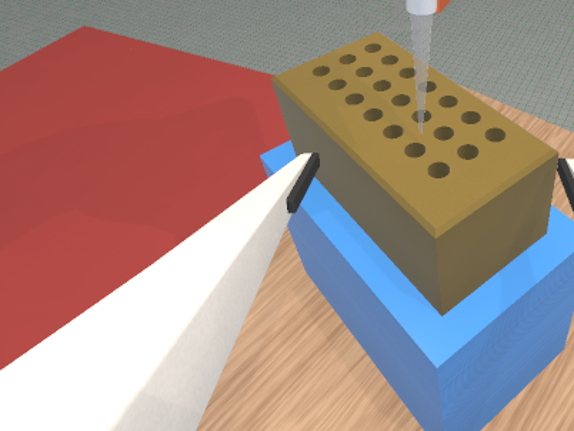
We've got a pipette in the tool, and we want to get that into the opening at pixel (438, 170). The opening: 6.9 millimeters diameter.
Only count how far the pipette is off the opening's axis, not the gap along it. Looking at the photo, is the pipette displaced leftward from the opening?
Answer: Yes
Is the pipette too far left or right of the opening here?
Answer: left
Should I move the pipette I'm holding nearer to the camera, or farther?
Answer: I should move it nearer.
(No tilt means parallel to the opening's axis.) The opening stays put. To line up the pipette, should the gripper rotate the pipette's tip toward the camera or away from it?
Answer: Rotate the tip 5° away from the camera.
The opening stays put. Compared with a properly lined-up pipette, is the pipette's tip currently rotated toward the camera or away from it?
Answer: The tip is rotated 5° toward the camera.
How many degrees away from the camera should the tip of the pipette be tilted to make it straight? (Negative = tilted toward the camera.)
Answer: 5°
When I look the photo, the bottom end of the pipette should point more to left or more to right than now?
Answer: right
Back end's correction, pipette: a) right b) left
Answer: b
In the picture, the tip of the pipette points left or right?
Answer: left
